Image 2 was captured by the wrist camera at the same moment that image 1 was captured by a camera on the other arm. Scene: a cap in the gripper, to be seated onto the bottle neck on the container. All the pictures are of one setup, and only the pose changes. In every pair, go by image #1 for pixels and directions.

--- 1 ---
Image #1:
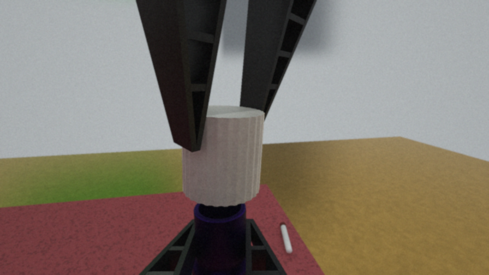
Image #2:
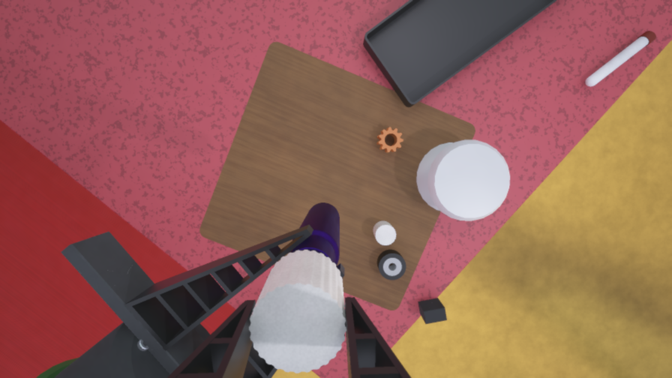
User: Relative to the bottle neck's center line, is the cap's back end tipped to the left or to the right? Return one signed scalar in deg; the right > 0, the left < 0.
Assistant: 3
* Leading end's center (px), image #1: [221, 186]

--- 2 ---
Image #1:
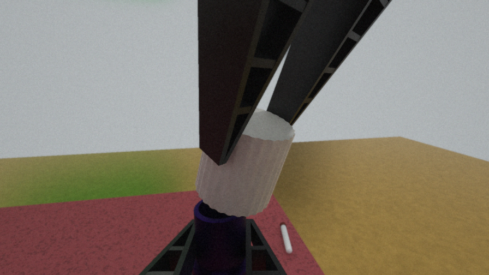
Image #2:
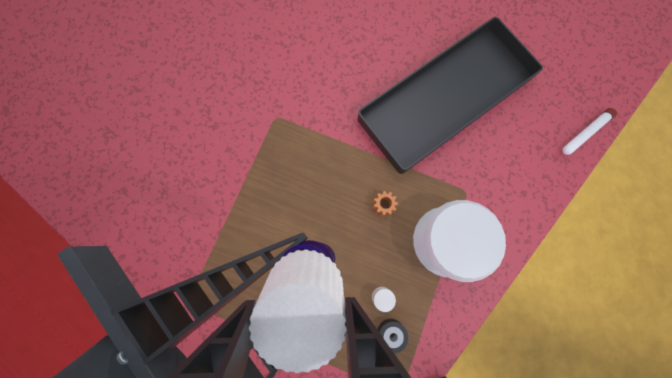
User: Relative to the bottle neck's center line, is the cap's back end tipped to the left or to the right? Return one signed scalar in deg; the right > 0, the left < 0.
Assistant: 14
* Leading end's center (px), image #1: [233, 188]

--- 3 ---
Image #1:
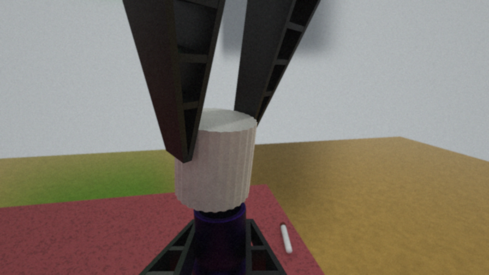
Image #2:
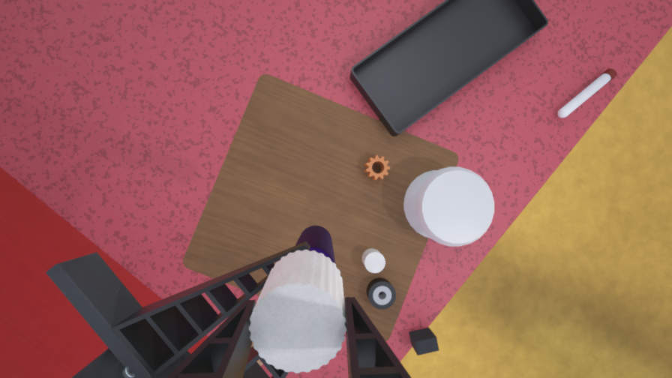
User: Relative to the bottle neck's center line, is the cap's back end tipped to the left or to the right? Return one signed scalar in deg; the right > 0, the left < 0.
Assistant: 5
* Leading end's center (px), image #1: [212, 188]

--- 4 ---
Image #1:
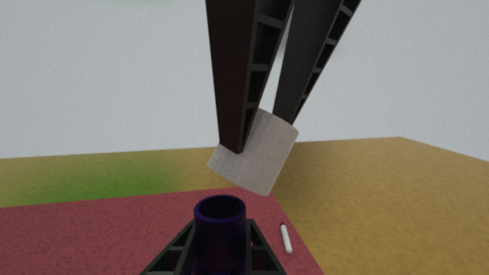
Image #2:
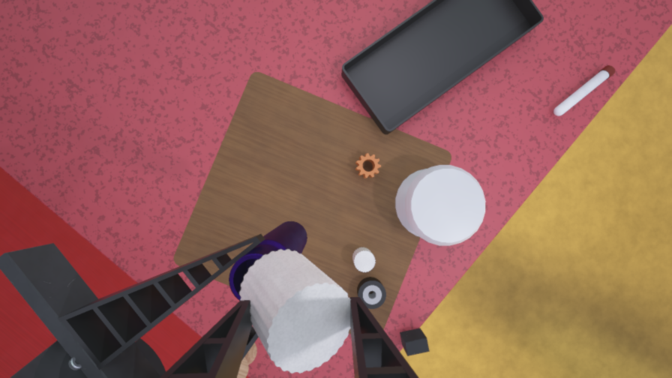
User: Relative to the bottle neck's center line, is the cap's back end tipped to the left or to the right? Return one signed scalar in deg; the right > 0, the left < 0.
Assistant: 29
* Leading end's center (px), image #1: [237, 179]
